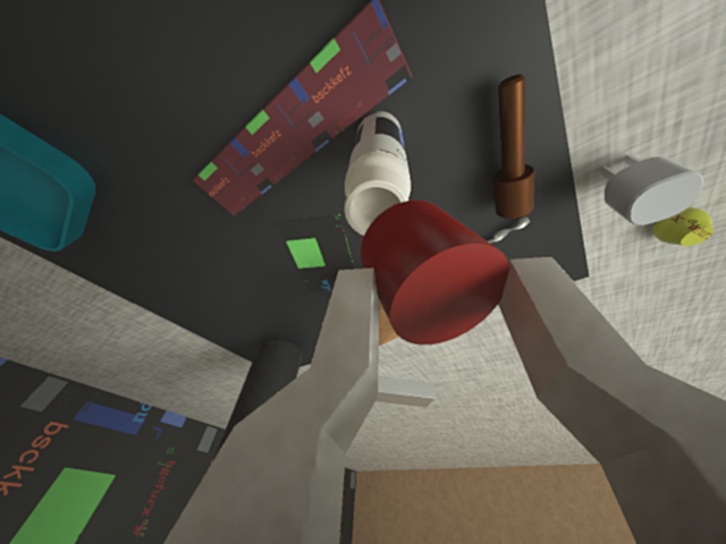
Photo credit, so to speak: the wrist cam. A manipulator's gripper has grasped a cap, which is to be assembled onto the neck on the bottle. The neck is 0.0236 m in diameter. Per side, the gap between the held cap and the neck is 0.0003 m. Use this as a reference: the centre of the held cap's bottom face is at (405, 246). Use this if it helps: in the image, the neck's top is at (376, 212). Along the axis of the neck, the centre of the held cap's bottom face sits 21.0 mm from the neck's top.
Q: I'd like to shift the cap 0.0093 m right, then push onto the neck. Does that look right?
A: Not yet. That move goes the wrong way. Tilt the cap's rear end 19 deg left and 7 deg away from the camera, pivoting on its leading end. Move the cap 0.0093 m left. Then push it straight on.
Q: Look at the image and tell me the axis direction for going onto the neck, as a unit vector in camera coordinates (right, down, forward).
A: [0.06, -0.69, 0.72]
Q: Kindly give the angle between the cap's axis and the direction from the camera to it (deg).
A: 38 deg
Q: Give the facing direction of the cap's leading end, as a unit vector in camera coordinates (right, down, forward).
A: [-0.26, -0.56, 0.79]
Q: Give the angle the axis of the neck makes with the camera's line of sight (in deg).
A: 31 deg
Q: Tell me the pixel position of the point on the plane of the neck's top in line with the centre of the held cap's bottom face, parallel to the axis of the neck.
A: (401, 210)
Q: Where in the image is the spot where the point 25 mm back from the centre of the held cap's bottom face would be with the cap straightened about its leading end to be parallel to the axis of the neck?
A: (412, 313)
